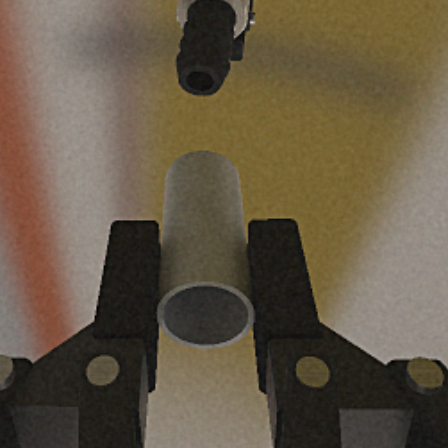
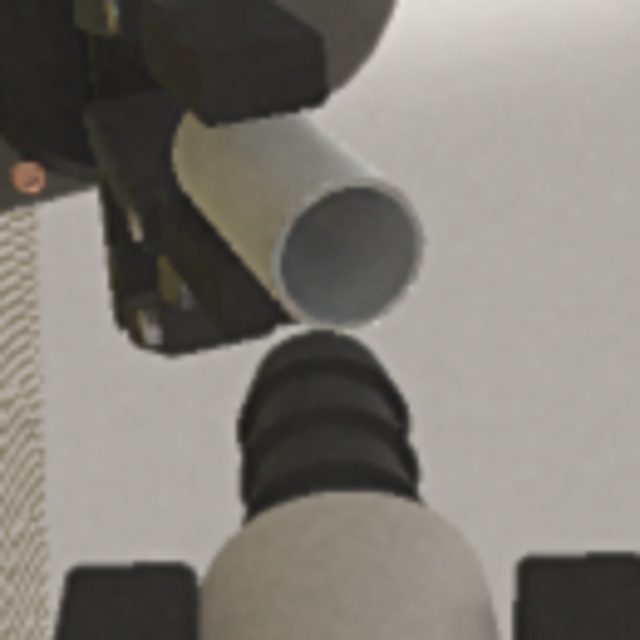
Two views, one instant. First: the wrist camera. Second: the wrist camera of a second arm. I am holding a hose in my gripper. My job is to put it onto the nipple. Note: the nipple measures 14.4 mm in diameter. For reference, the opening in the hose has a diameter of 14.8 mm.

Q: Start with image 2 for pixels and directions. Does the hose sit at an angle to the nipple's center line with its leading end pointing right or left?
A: Right

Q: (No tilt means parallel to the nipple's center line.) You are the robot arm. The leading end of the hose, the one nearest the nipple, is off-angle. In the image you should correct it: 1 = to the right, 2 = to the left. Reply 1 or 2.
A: 2

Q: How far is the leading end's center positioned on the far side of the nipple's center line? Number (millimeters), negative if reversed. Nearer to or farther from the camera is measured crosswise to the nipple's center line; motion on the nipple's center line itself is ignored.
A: 4

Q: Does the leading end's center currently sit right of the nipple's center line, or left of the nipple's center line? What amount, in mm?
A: Right, 4 mm

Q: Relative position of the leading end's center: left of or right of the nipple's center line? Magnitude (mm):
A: Right, 4 mm

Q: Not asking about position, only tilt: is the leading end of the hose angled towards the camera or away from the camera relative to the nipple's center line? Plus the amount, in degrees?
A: Towards, 7°

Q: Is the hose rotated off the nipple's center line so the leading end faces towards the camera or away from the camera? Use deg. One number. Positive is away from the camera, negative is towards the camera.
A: -7
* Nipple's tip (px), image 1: (199, 81)
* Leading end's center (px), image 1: (202, 180)
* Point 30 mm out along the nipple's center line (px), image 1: (182, 178)
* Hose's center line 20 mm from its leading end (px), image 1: (203, 244)
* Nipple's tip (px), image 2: (318, 384)
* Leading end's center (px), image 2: (349, 256)
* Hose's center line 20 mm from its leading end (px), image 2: (285, 193)
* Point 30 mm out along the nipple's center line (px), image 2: (299, 209)
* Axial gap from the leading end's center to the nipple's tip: 27 mm
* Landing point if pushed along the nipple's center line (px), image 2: (375, 417)
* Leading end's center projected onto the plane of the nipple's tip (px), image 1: (215, 95)

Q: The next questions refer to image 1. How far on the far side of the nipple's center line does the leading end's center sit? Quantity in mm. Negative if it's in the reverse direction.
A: 4

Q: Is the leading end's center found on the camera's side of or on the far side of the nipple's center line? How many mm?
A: Far side, 4 mm
